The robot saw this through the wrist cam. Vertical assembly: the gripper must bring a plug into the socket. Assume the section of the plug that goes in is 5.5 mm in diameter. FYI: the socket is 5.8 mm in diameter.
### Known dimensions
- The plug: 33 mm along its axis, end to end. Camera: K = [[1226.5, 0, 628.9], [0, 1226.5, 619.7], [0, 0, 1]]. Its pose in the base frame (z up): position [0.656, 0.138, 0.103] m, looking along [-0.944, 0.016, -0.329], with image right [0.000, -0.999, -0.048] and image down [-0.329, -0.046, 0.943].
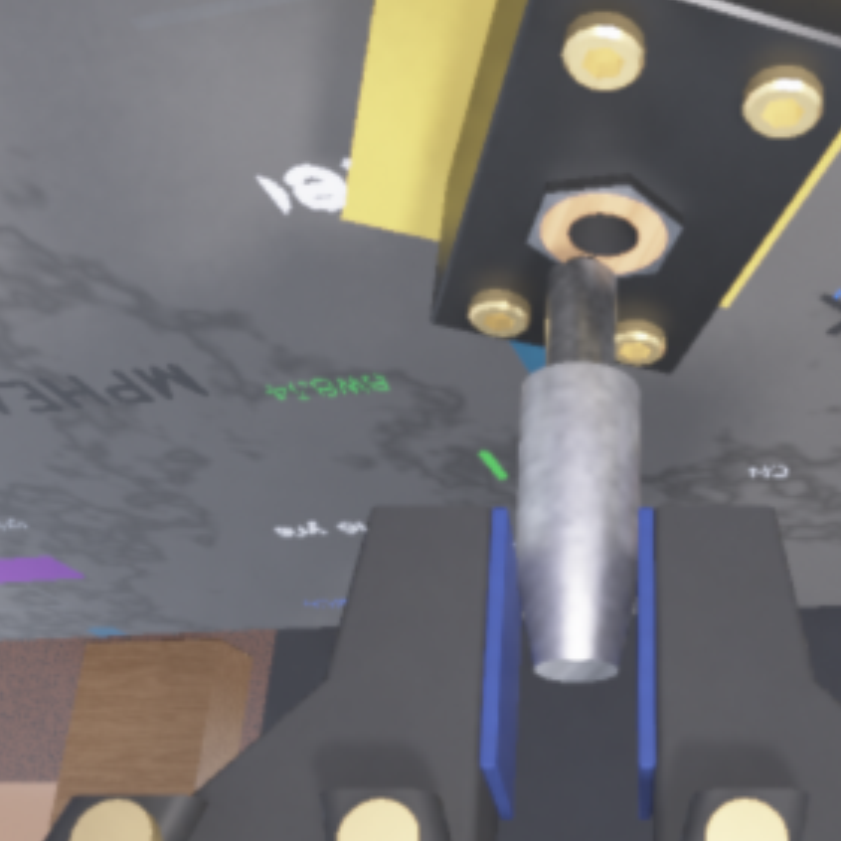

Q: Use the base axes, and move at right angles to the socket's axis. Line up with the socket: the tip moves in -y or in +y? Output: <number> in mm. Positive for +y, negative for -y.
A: -1.6

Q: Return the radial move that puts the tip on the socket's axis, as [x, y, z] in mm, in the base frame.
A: [1.6, -1.6, 0.0]

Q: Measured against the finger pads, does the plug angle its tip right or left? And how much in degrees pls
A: 0°

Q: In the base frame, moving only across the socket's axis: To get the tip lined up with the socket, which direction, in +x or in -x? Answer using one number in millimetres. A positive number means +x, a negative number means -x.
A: 1.6

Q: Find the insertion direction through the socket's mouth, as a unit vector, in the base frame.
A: [0.00, 0.00, -1.00]

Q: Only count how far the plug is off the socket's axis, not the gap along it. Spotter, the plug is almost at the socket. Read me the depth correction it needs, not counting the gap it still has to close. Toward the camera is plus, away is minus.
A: +1.7 mm

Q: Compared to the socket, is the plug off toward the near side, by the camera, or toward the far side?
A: Toward the far side, 1.7 mm.

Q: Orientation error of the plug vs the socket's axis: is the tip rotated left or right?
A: left
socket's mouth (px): (603, 235)
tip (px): (582, 270)
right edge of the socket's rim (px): (639, 238)
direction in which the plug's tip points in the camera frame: [0.00, -0.95, 0.32]
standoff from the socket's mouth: 2.2 mm
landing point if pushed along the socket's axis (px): (583, 246)
